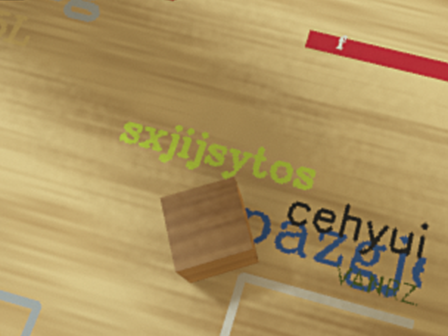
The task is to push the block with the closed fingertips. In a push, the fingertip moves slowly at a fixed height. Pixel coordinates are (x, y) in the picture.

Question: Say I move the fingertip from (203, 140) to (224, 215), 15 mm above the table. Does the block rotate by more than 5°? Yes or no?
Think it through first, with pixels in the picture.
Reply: In the picture, it goes mostly down.
The center of mass is at (211, 231).
The push's line passes right of the center of mass.
Pushing down, right of the center of mass, turns it clockwise.
Answer: Yes
